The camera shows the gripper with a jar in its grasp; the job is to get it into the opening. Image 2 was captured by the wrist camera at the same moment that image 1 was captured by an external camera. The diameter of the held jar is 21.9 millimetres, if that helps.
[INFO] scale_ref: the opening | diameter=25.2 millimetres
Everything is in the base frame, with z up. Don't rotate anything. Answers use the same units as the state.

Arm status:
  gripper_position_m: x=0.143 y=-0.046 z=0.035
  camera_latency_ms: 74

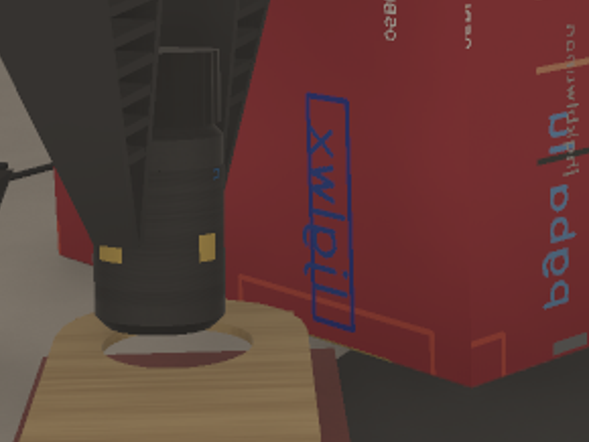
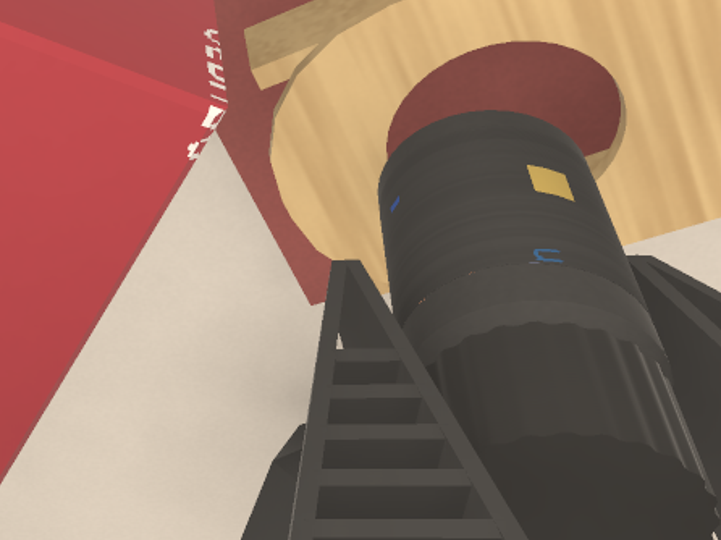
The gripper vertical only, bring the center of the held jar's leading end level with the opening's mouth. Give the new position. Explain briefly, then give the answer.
Now at x=0.143 y=-0.046 z=0.035
Move by x=0.000 y=0.000 z=-0.002
x: 0.143 + 0.000 = 0.143
y: -0.046 + 0.000 = -0.046
z: 0.035 - 0.002 = 0.033
=> x=0.143 y=-0.046 z=0.033
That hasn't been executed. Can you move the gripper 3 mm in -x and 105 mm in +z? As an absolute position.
x=0.140 y=-0.046 z=0.140
